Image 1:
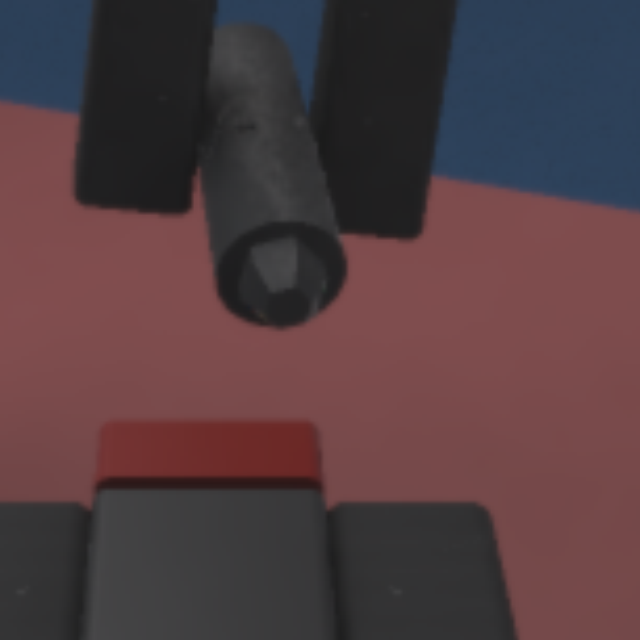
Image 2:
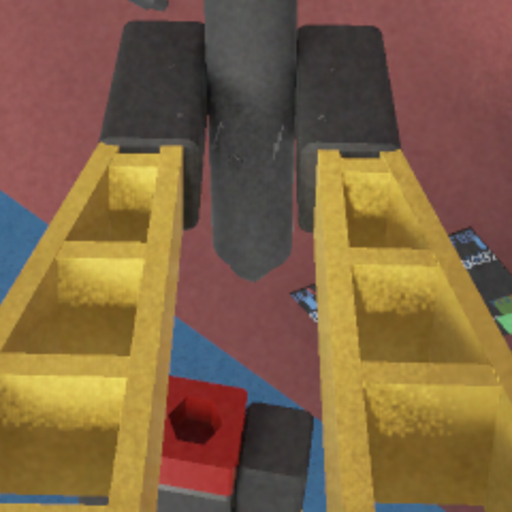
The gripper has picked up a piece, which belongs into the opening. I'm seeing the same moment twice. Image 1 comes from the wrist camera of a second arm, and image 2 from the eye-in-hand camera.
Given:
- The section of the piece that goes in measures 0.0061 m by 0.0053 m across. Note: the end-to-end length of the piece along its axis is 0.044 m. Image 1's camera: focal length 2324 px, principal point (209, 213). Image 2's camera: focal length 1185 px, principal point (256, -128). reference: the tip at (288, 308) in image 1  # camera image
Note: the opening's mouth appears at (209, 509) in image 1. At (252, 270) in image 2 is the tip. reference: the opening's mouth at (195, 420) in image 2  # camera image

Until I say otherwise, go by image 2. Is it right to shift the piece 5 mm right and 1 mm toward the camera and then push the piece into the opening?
Not yet. That move goes the wrong way. Tilt the piece's rear end 4 deg right, pivoting on its tip. Twist it 15 deg counterclockwise, as seen from its rear end. Shift the piece 5 mm left and 1 mm toward the camera. Then slide it straight in.
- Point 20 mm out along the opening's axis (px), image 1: (209, 345)
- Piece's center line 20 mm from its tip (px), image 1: (262, 185)
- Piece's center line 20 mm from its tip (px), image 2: (251, 149)
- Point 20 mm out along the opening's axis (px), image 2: (201, 321)
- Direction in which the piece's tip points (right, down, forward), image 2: [0.00, 0.83, 0.56]
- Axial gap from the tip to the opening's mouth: 29 mm
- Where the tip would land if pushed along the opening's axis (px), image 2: (238, 415)
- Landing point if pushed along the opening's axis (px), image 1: (304, 534)
